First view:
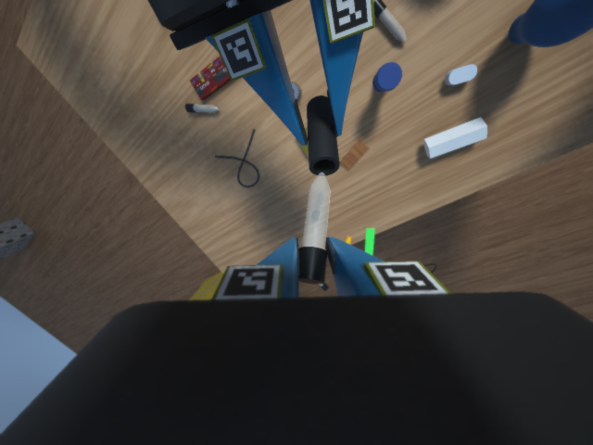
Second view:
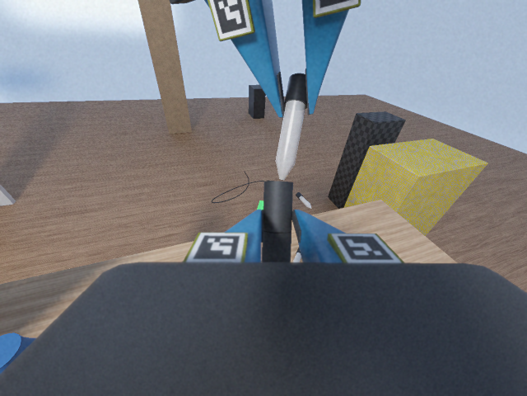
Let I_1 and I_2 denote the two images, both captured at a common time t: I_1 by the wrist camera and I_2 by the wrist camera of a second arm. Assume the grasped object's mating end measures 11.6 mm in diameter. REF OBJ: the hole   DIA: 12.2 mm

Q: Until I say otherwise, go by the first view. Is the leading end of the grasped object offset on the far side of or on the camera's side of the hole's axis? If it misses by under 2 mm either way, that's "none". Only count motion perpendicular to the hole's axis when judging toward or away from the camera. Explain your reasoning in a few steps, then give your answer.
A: The first view: leading end at (321, 173), hole at (324, 166)
The second view: leading end at (281, 179), hole at (278, 182)
Let g be the gap along the axis, d the offset away from the first view's camera, and s the offset to the right in the first view
s ≈ -1.6 mm
In the first view it looks 3.6 mm out along the axis: 0.79 g + 0.61 d = 3.6
In the second view it looks 1.5 mm out along the axis: 1.0 g - 0.07 d - 0.01 s = 1.5
Solving: g = 1.7 mm, d = 3.6 mm
Answer: far side
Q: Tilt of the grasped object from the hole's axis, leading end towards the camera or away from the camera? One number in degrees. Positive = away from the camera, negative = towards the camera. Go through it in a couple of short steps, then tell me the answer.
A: Leading end at (321, 173)
50 mm back along its center line: (311, 260)
If it were straight, that would be at (327, 260)
The difference has a component of 0.5 px away from the camera
At about 0.56 px/mm, that's 0.5 / 0.56 = 0.9 mm
Its tail end leans asin(0.9 / 50) = 1° that way, so its leading end points towards the camera
Answer: -1
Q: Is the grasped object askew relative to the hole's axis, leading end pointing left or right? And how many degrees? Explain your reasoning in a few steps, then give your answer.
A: Leading end at (321, 173)
50 mm back along its center line: (311, 260)
If it were straight, that would be at (327, 260)
The difference has a component of 16.0 px left
At about 2.1 px/mm, that's 16.0 / 2.1 = 7.6 mm
Its tail end leans asin(7.6 / 50) = 9° that way, so its leading end points right
Answer: right, 9°
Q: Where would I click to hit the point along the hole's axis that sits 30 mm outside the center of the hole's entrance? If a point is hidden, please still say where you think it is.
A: (328, 215)
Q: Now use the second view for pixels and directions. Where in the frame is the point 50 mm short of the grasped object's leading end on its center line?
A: (297, 96)
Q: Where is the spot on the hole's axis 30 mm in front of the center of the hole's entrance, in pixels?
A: (280, 130)
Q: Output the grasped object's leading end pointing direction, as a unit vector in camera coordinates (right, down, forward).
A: [-0.18, 0.98, 0.01]
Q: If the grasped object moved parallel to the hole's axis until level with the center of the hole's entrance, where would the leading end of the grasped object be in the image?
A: (281, 182)
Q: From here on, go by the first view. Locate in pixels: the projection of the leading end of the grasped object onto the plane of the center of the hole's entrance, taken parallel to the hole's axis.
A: (321, 171)
